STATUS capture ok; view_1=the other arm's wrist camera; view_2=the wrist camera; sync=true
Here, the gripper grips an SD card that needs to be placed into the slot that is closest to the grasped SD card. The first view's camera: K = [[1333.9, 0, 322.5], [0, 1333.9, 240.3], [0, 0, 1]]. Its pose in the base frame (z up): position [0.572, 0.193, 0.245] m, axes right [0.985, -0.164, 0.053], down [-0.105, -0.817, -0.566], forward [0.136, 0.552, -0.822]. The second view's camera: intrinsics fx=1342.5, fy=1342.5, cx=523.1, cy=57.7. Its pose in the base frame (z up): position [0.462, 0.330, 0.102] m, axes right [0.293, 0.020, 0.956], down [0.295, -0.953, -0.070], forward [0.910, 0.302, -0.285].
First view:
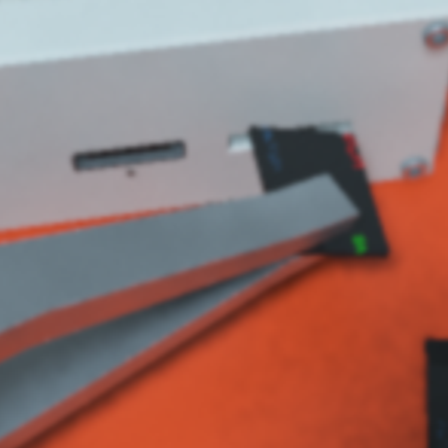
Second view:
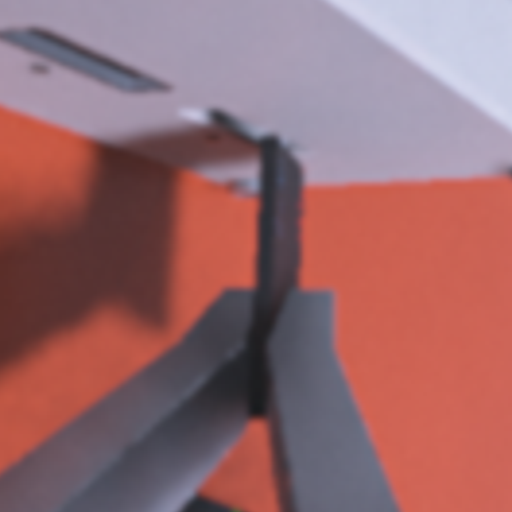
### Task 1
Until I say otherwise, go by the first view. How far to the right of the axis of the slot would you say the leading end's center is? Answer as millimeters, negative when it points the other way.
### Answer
2.2
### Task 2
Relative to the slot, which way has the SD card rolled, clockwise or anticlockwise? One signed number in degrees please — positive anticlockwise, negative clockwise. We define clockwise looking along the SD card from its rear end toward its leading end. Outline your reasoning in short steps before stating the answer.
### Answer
Across its leading end, its midline runs from (248, 127) to (351, 135)
Matched to the slot, that would run from (245, 140) to (356, 123)
So it's rolled about 19° clockwise
Final answer: -19
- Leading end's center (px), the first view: (301, 131)
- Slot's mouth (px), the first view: (291, 135)
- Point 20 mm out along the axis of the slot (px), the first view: (309, 210)
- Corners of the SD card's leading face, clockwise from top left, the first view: (250, 124), (353, 132), (350, 138), (247, 131)
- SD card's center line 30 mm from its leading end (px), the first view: (334, 246)
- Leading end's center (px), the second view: (284, 152)
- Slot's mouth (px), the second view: (253, 135)
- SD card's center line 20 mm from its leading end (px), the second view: (277, 315)
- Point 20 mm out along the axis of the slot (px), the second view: (243, 297)
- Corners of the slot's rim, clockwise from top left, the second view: (183, 112), (216, 110), (315, 155), (286, 156)
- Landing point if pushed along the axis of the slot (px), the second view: (285, 136)
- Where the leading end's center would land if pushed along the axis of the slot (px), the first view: (299, 124)
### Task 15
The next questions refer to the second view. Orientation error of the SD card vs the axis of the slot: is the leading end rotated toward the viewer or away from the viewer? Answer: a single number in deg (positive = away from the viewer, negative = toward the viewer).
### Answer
-2
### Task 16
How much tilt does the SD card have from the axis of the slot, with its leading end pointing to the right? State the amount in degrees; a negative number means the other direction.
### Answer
-1
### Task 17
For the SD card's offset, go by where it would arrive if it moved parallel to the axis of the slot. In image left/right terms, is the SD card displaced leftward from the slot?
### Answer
No
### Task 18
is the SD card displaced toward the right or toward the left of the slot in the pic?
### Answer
toward the right
